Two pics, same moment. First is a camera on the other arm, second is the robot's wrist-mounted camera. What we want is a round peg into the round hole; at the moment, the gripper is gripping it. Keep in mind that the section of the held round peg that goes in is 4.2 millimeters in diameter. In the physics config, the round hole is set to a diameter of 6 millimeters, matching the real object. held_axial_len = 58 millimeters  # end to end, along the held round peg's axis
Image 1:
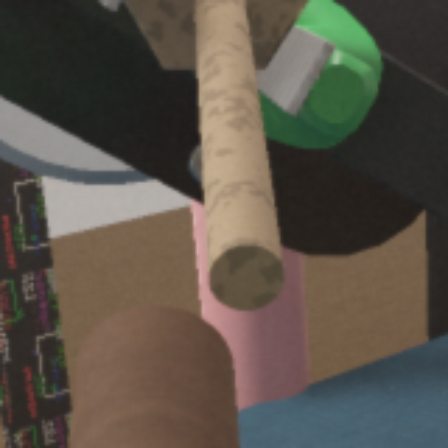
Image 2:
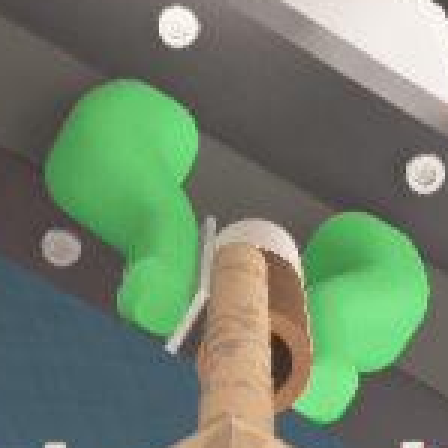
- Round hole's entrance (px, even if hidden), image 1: [155, 372]
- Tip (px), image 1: [246, 278]
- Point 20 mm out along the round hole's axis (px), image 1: [157, 210]
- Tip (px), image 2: [238, 268]
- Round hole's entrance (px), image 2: [254, 364]
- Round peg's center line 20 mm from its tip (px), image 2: [237, 359]
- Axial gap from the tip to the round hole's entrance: 0 mm
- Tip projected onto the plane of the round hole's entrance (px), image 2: [238, 267]
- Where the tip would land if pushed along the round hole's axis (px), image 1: [246, 279]

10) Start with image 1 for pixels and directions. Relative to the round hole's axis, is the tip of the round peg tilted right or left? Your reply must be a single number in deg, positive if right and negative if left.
0

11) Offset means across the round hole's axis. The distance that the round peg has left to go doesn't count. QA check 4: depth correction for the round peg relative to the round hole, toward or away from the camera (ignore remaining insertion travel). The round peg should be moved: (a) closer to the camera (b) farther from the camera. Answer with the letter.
b

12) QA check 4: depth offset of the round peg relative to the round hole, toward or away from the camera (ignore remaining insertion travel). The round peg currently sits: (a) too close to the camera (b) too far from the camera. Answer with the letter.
a
